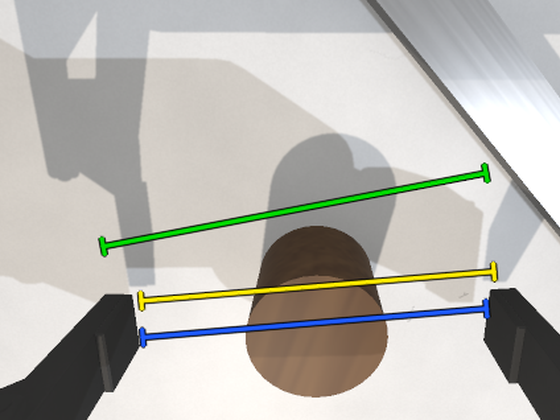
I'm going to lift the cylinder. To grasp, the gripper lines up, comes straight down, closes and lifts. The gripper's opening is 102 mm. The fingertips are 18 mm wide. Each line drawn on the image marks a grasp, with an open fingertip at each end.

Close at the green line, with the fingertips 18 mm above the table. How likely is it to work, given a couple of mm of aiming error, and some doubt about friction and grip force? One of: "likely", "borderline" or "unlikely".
unlikely
